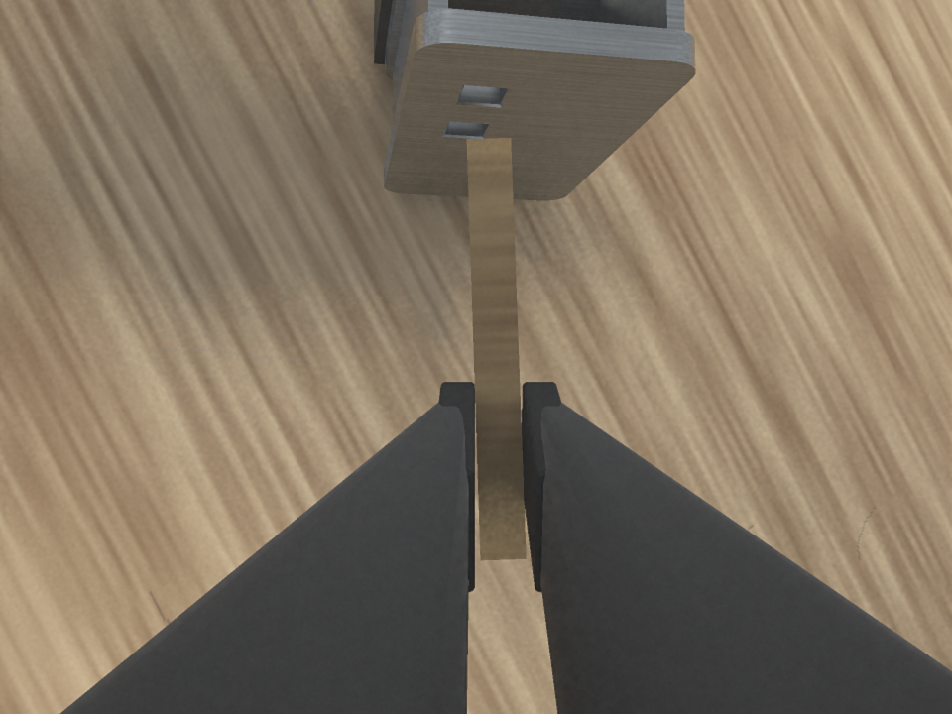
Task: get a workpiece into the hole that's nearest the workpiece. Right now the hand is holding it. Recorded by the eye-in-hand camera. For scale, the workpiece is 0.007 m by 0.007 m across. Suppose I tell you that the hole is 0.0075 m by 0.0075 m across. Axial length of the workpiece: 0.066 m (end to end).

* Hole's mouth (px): (483, 96)
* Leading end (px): (488, 145)
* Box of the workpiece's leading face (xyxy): [466, 137, 510, 153]
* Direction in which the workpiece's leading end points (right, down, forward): [-0.03, -1.00, 0.07]
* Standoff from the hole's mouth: 11 mm
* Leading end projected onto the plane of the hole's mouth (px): (488, 83)

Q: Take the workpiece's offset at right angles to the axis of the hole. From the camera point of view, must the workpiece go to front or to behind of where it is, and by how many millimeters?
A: To behind, 6 mm

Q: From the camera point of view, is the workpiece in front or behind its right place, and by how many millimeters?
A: In front, 6 mm

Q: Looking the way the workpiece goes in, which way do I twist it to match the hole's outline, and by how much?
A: Clockwise, 10°

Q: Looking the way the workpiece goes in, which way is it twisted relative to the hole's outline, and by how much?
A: Counterclockwise, 10°

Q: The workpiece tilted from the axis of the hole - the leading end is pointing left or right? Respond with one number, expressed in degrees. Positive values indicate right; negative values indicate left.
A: -2

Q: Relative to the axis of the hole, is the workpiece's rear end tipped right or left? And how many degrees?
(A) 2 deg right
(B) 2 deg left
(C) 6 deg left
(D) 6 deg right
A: A
